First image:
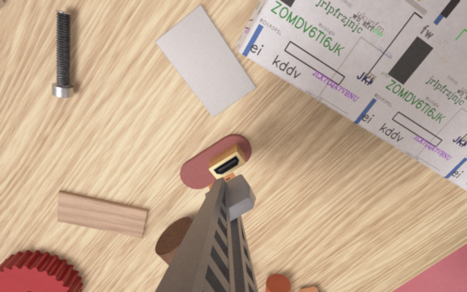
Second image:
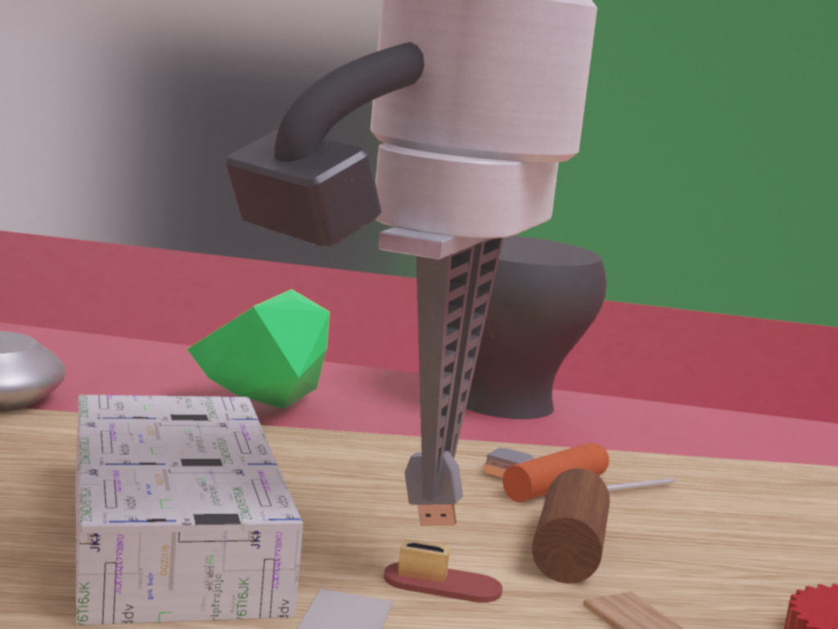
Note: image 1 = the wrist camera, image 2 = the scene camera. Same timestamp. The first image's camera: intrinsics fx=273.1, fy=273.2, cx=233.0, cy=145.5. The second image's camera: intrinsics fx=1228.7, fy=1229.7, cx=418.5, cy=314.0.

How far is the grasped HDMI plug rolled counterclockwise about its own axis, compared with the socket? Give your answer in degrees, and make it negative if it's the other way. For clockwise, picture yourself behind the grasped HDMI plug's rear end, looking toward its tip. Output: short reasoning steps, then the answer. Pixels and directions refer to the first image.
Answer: Across its tip, its midline runs from (210, 188) to (234, 175)
Matched to the socket, that would run from (211, 190) to (233, 173)
So it's rolled about 10° clockwise
=> -10
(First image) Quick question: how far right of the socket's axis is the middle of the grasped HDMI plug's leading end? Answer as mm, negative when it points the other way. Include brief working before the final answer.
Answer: Tip at (222, 182), socket at (227, 166)
Gap along the axis ≈ 9.6 mm
Pushed straight in, it lands at (222, 172)
Its miss has a component of 4.3 px left
Scale that way ≈ 1.89 px/mm
Offset = 4.3 / 1.89 = 2.3 mm
=> -2.3
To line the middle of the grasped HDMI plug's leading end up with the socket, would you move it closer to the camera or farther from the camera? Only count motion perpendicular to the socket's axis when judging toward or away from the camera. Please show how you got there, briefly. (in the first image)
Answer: The first image: tip at (222, 182), socket at (227, 166)
The second image: tip at (439, 524), socket at (425, 547)
Let g be the gap along the axis, d the offset away from the first image's camera, and s the offset to the right in the first image
s ≈ -2.3 mm
In the first image it looks 7.8 mm out along the axis: 0.48 g + 0.88 d + 0.01 s = 7.8
In the second image it looks 9.2 mm out along the axis: 0.92 g + 0.29 d + 0.28 s = 9.2
Solving: g = 9.5 mm, d = 3.7 mm
=> closer
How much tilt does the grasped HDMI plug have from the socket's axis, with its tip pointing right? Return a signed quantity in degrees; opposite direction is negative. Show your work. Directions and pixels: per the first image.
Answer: Tip at (222, 182)
20 mm back along its center line: (232, 201)
If it were straight, that would be at (221, 206)
The difference has a component of 10.2 px right
At about 2.31 px/mm, that's 10.2 / 2.31 = 4.4 mm
Its rear end leans asin(4.4 / 20) = 13° that way, so its tip points left
=> -13
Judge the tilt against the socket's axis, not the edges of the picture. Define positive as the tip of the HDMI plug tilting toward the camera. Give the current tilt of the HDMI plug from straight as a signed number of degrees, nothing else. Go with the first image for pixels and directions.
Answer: -6
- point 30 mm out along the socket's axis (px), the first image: (227, 199)
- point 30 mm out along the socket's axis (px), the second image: (433, 473)
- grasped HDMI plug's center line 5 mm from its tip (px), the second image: (437, 511)
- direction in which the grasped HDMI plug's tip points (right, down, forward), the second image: [0.13, 0.98, 0.14]
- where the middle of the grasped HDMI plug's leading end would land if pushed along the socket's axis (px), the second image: (436, 547)
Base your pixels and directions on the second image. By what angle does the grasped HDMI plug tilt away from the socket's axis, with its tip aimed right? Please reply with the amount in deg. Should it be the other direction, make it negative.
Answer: 14
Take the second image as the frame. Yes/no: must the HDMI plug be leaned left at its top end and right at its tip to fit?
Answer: no
